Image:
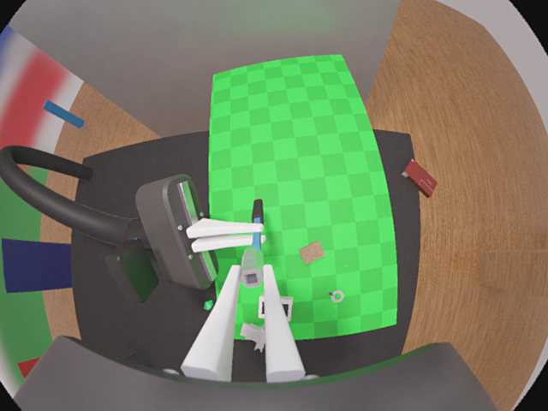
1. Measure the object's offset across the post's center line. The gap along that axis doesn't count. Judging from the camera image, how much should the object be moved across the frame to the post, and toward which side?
2 mm toward the right

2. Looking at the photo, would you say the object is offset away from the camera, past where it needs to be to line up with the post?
No

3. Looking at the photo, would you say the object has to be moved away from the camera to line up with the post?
Yes

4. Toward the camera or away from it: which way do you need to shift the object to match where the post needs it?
Away
